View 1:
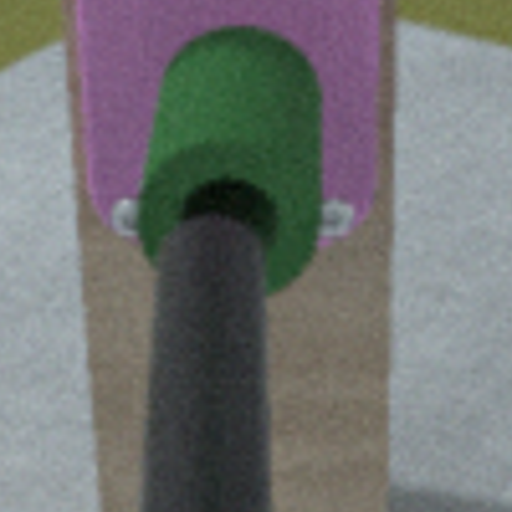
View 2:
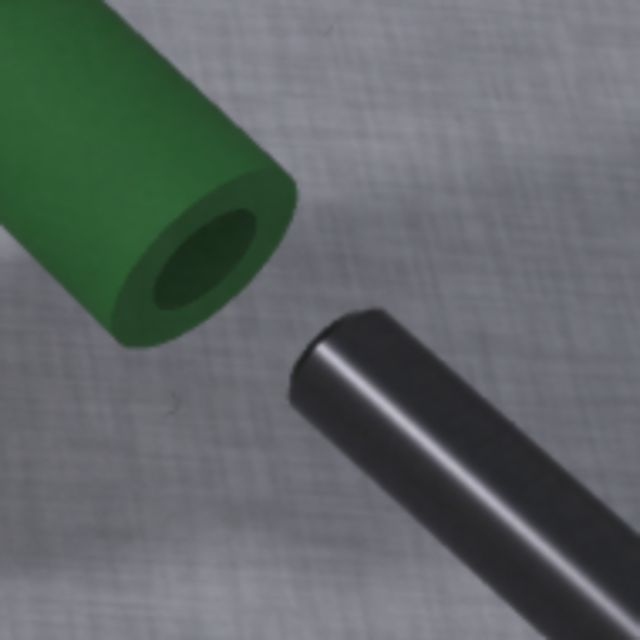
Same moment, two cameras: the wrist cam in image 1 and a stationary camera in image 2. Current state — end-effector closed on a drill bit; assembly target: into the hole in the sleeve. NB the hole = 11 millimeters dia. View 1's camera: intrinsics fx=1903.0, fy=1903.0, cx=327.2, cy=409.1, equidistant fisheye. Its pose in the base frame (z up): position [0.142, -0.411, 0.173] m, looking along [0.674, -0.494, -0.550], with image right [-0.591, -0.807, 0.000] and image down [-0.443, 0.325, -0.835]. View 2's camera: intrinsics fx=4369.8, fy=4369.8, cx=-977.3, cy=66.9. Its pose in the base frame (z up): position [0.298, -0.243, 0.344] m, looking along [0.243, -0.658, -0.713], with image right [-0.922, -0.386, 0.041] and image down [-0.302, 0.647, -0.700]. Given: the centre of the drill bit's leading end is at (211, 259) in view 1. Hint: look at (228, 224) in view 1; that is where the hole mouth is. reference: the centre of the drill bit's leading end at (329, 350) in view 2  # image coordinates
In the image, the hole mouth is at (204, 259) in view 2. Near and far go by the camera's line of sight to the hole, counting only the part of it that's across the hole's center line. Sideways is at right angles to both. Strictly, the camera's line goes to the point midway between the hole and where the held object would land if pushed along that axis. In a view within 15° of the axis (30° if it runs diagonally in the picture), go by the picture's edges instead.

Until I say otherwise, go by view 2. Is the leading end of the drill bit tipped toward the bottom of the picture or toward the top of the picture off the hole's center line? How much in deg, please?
2° down
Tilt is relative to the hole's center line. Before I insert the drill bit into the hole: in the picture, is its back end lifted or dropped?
Lifted
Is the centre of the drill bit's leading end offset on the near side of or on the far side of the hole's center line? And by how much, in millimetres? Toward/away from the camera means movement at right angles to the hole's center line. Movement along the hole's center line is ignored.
3 mm to the near side
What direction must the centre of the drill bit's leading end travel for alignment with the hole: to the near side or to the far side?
Far side
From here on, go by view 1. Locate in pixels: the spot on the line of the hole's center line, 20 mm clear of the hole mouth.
(218, 321)
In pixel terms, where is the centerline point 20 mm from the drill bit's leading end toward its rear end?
(208, 367)
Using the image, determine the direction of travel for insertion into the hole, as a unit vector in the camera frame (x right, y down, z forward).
[0.00, -0.55, 0.84]
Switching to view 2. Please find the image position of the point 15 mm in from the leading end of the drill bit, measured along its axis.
(468, 475)
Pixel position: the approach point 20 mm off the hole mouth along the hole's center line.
(373, 423)
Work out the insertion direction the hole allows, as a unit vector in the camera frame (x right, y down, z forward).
[-0.52, -0.63, 0.58]
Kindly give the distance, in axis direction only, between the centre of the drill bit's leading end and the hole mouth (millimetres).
14
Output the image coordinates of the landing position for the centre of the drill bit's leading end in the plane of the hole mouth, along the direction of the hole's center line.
(207, 233)
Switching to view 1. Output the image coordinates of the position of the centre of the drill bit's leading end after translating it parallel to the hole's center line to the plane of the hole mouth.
(218, 192)
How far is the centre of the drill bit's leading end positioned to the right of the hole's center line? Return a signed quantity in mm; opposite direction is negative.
-1
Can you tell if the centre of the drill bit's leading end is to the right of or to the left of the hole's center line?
Left
